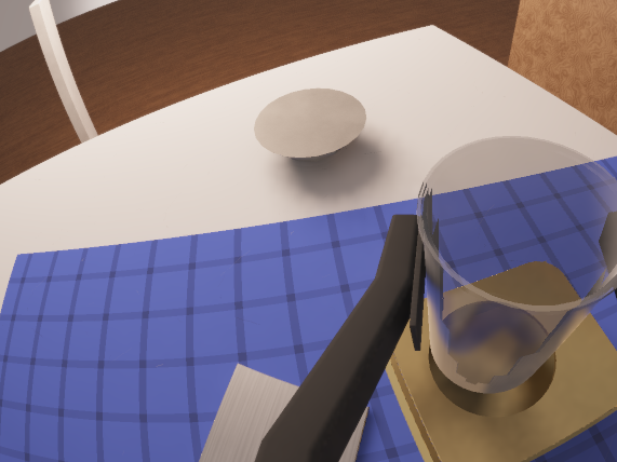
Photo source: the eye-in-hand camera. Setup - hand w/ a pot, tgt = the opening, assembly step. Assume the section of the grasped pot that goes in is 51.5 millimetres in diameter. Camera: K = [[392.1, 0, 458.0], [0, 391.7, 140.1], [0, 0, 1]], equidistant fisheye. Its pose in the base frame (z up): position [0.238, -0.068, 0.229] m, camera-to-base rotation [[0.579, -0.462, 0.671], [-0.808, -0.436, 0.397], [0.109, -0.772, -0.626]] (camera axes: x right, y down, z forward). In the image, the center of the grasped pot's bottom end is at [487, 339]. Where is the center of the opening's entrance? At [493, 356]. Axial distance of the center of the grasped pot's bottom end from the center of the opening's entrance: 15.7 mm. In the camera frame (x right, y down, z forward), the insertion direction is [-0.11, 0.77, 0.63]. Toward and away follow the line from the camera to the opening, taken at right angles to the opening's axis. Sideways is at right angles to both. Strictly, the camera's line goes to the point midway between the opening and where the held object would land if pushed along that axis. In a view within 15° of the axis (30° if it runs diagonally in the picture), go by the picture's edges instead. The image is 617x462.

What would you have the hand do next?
Shift the pot 6.1 mm to the right. Then guide it straight in.

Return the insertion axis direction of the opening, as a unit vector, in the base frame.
[0.00, 0.00, -1.00]

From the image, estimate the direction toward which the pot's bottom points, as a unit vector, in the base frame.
[0.02, -0.03, -1.00]

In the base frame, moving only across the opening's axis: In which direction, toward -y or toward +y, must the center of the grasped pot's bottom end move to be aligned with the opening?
-y

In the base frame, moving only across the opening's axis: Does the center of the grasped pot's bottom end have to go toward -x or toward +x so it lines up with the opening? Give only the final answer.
+x

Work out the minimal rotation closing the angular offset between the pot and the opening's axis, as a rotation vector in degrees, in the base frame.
[2, 1, 0]
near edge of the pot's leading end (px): [461, 387]
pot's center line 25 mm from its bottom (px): [496, 316]
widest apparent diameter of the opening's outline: 128 px
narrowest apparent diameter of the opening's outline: 115 px
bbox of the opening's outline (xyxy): [428, 300, 555, 417]
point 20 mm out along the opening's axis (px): [502, 341]
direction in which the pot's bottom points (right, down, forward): [-0.07, 0.78, 0.63]
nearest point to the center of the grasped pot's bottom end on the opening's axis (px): [500, 344]
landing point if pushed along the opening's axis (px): [482, 351]
